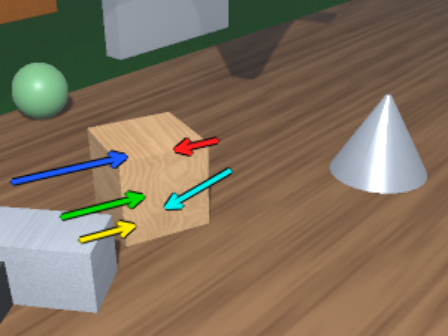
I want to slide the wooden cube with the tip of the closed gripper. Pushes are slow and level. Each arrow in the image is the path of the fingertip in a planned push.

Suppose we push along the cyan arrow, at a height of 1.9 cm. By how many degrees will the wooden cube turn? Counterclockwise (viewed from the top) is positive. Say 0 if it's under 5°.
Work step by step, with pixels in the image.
The push goes from (229, 171) to (167, 206).
In the image, it goes mostly left.
The center of mass is at (148, 176). Projected to the push's height, it's at (149, 182).
The push's line passes below the center of mass.
Pushing left, below the center of mass, turns it clockwise.
Answer: -51
